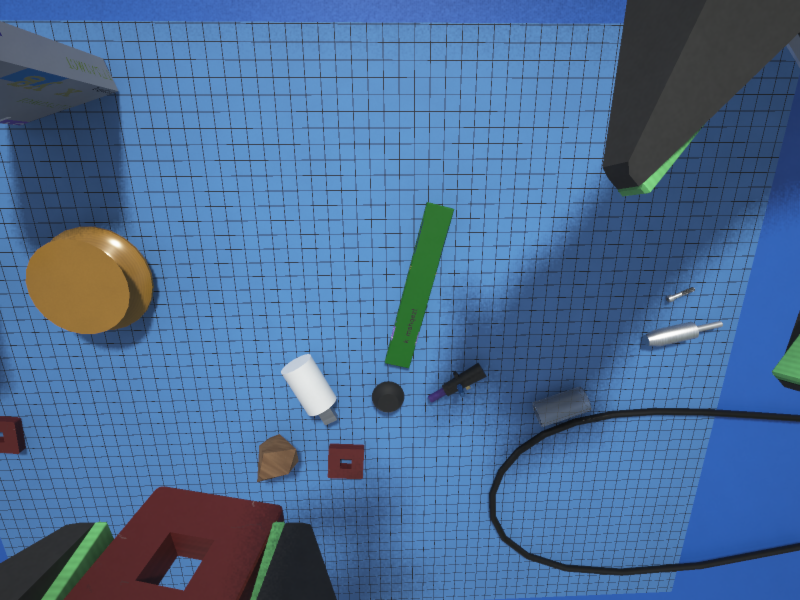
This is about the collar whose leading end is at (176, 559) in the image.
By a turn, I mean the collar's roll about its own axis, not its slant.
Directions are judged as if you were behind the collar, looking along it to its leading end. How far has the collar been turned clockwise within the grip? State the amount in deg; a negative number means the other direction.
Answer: -10
